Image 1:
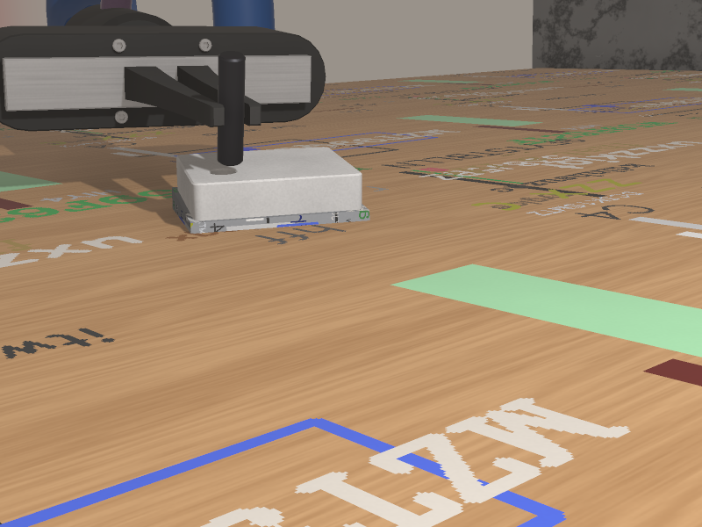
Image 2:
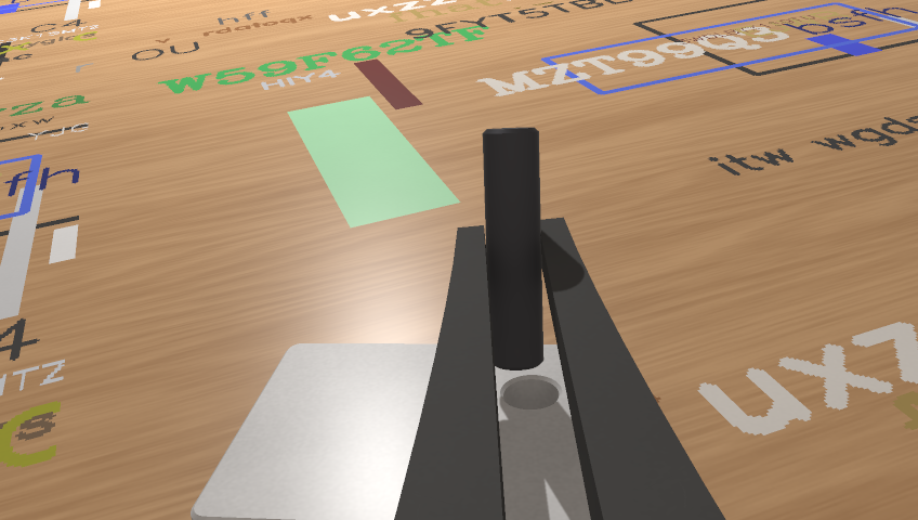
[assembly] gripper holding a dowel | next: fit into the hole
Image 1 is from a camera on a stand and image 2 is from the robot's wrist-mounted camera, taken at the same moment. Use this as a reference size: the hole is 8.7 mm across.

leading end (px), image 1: (230, 161)

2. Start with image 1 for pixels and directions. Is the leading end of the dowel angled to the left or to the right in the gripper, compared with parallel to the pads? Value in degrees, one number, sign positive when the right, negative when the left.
4
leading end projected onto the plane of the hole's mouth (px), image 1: (230, 172)

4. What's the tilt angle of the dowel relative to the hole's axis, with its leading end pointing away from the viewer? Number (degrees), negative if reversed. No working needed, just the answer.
14

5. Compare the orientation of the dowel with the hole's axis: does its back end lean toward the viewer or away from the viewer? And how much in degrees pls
14 degrees toward

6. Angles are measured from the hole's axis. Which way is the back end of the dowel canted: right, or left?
It's canted right.
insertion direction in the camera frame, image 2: [0.07, 0.91, 0.42]
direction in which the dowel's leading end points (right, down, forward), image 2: [0.04, 0.98, 0.18]
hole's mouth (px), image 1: (222, 171)
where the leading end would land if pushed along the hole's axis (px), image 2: (517, 384)
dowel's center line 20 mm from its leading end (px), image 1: (231, 104)
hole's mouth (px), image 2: (531, 391)
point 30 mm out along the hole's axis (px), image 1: (219, 79)
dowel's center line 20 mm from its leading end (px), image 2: (513, 237)
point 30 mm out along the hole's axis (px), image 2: (523, 212)
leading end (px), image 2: (516, 363)

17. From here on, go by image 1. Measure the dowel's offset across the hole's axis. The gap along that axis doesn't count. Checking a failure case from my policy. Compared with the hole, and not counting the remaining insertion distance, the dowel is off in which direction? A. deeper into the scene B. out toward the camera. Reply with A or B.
B

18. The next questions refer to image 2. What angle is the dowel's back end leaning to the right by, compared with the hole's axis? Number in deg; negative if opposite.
1
